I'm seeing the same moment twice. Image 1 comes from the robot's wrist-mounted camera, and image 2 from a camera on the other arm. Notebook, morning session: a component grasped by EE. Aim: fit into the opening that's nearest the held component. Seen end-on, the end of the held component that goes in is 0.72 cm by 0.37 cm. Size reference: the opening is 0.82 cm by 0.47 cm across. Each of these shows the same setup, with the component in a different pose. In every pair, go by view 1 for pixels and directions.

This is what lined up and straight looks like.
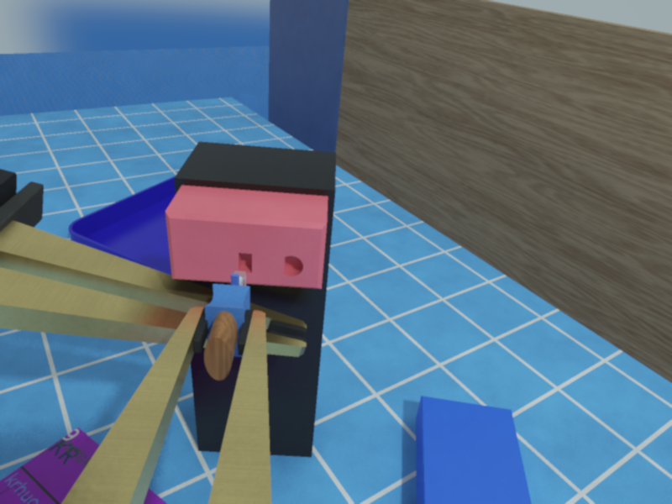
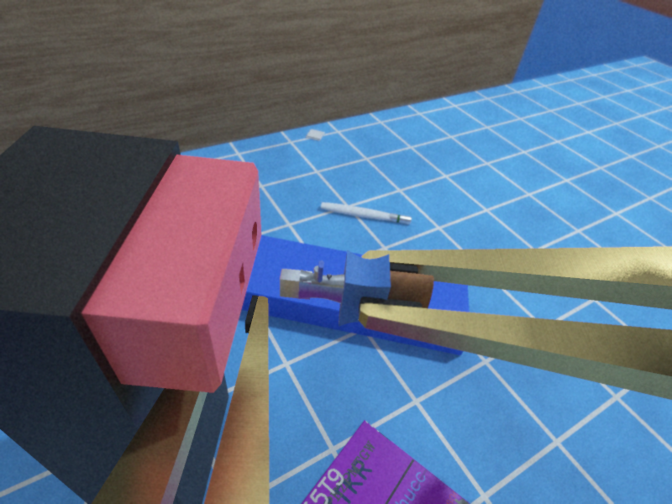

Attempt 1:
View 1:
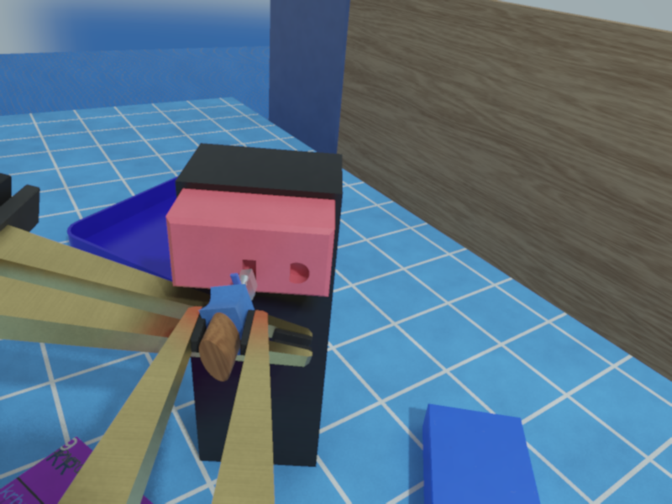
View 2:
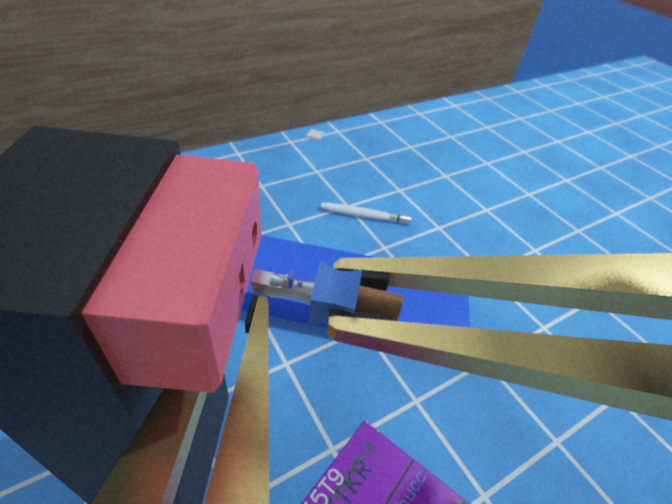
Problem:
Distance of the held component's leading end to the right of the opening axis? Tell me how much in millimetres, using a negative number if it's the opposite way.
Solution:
1

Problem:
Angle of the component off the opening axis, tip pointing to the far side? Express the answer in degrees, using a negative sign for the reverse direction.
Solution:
-4

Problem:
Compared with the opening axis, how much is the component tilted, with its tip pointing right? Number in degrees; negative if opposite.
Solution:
5
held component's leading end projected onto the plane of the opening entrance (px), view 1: (251, 272)
